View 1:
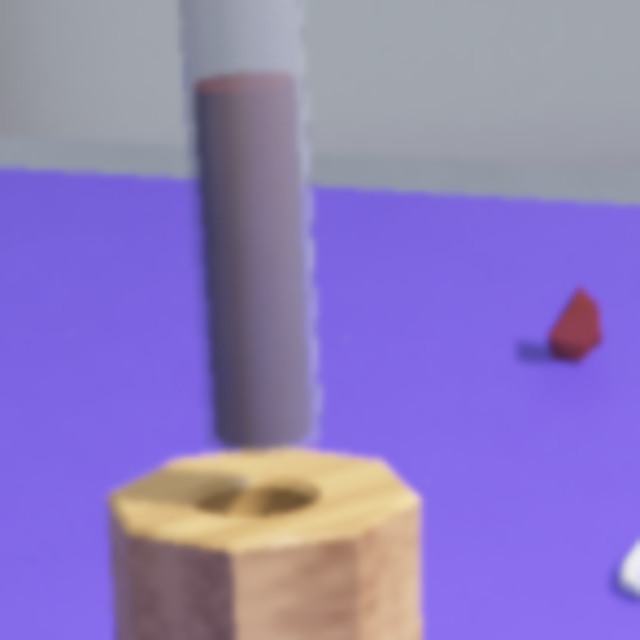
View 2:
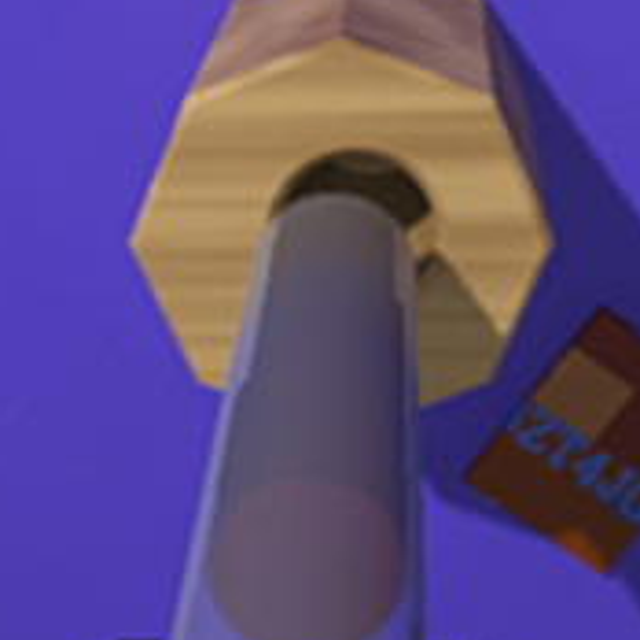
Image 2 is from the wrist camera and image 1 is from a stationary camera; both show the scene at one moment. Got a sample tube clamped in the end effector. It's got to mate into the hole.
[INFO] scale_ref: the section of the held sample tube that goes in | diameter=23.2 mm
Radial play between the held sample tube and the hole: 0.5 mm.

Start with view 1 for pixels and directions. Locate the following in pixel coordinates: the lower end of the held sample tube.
[263, 440]
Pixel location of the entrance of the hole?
[254, 496]
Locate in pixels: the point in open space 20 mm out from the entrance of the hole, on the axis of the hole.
[250, 400]
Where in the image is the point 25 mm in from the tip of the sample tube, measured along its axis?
[256, 319]
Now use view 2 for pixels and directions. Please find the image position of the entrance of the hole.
[357, 235]
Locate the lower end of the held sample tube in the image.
[334, 267]
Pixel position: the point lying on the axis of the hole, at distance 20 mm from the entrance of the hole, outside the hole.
[350, 293]
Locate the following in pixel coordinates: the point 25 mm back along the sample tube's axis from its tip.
[327, 349]
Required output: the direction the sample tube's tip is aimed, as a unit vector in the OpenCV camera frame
[-0.01, -0.20, 0.98]
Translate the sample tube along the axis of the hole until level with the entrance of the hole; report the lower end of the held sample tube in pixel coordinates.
[339, 236]
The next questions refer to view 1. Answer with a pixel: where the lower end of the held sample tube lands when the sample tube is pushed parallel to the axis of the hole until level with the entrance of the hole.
[265, 493]
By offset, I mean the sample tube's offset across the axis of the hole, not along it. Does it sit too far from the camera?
Yes.
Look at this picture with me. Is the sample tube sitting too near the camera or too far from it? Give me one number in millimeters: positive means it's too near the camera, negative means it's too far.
-2 mm
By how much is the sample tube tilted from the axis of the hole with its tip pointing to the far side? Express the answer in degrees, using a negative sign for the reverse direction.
1
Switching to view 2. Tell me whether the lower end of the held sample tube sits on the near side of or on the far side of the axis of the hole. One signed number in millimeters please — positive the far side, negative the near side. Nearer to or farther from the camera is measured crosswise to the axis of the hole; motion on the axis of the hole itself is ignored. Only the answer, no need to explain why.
0
